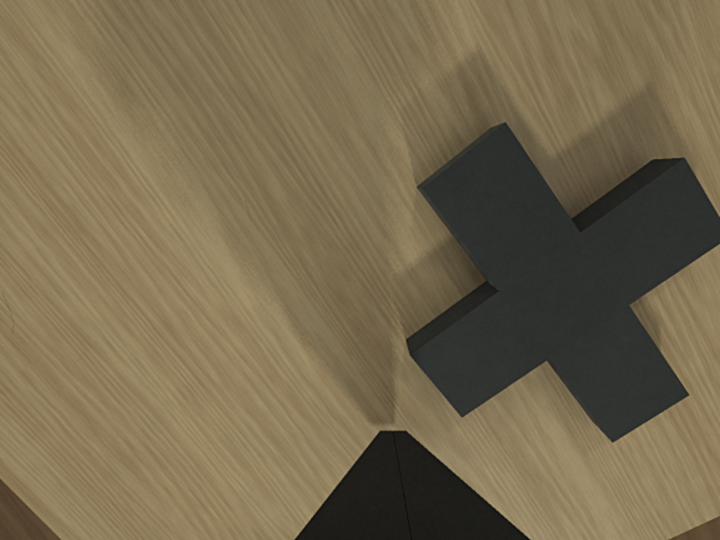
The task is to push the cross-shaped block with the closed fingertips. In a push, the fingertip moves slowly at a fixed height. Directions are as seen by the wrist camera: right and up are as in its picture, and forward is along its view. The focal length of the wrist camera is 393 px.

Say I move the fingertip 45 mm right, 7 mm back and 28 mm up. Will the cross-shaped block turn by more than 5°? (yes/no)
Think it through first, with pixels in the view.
The push goes from (392, 445) to (529, 369).
In the view, it goes mostly right.
The center of mass is at (554, 292).
The push's line passes below the center of mass.
Pushing right, below the center of mass, turns it counterclockwise.
Answer: yes

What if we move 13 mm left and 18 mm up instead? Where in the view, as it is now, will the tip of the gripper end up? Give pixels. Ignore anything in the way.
(355, 393)

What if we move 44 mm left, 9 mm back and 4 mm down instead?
(258, 471)
